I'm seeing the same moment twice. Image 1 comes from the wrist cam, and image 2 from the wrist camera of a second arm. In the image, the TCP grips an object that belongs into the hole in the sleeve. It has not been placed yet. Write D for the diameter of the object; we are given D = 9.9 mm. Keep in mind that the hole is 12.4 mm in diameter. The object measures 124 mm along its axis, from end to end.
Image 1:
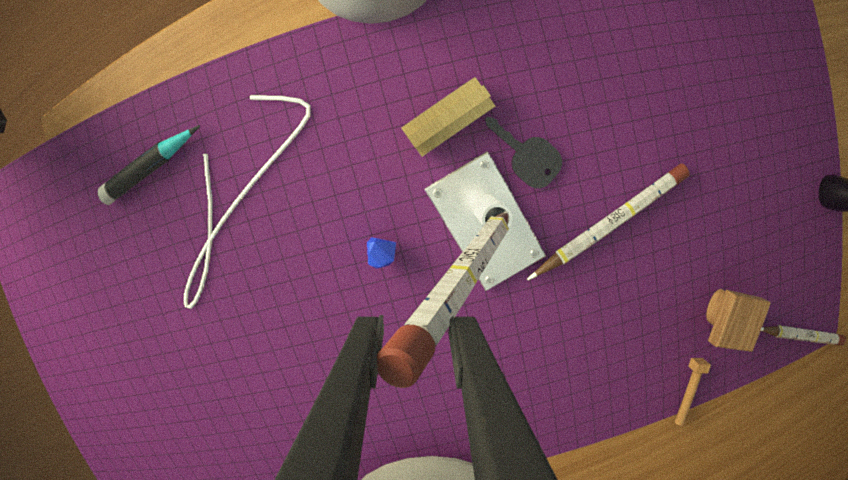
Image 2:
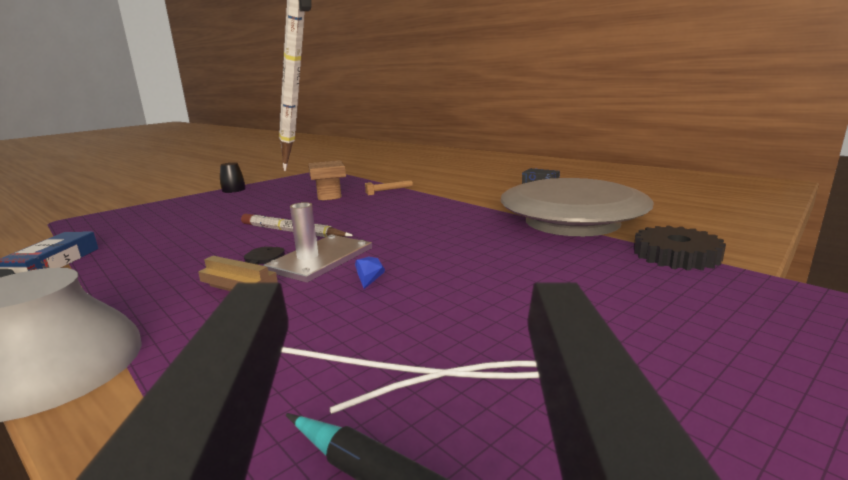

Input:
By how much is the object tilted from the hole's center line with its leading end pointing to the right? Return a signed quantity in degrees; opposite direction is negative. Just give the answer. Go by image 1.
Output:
21
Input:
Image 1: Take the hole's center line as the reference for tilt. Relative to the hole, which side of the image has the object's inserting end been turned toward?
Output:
Right
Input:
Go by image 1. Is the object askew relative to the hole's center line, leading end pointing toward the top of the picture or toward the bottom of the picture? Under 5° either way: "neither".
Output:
up
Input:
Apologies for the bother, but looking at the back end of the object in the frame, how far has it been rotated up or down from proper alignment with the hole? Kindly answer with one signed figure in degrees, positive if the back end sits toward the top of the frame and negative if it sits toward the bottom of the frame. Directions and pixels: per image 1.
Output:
-6°
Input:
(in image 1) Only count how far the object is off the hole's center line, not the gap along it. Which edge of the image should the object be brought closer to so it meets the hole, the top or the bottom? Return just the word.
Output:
bottom
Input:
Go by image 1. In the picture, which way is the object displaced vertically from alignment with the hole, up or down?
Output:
Up
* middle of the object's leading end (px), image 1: (507, 212)
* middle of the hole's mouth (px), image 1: (497, 219)
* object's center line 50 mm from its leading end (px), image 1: (481, 250)
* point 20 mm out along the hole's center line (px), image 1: (504, 227)
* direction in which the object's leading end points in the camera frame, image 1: [0.36, -0.32, 0.88]
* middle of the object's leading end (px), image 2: (284, 170)
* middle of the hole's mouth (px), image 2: (301, 205)
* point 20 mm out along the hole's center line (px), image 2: (297, 177)
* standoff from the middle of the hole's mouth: 25.9 mm
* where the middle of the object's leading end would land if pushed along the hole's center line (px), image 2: (289, 207)
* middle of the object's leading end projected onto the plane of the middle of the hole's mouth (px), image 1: (497, 203)
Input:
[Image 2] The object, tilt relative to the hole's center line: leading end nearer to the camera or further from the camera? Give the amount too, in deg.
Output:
further, 19°
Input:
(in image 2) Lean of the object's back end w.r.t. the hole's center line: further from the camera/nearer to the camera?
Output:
nearer
